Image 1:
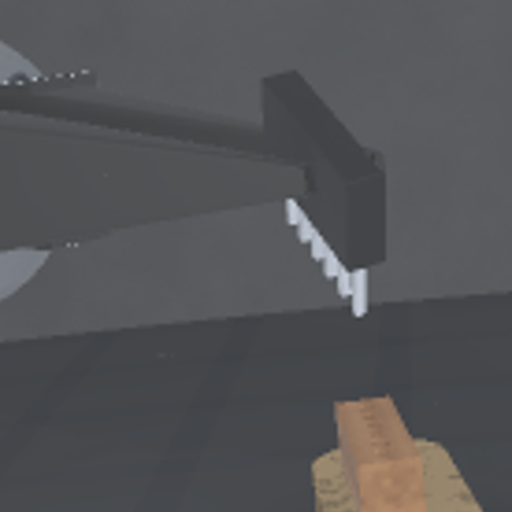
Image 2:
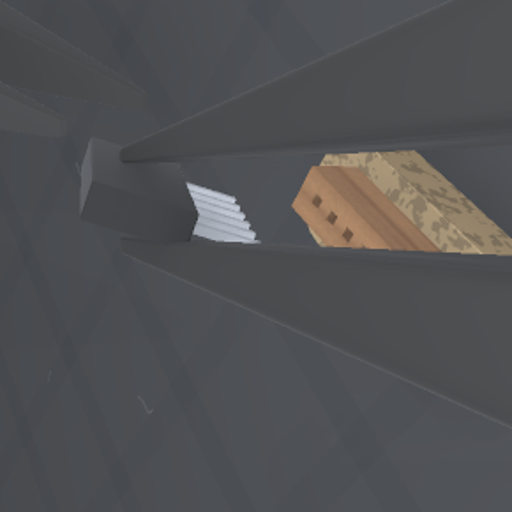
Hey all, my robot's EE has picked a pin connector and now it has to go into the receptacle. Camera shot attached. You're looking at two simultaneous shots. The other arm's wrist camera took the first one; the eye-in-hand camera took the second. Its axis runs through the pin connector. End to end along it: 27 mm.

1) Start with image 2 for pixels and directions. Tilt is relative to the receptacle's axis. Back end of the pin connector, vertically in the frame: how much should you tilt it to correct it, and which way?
18°, down
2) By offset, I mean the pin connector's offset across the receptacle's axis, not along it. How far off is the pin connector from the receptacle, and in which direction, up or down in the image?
4.0 mm up
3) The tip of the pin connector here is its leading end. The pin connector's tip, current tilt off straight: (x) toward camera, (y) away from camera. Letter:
x
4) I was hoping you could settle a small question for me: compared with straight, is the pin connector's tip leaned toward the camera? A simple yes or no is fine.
Yes
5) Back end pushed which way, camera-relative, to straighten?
Toward the camera.
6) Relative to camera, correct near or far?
Far
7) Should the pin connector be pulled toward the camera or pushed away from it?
pushed
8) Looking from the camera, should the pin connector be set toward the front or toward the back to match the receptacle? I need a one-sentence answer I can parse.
It should be set toward the back.
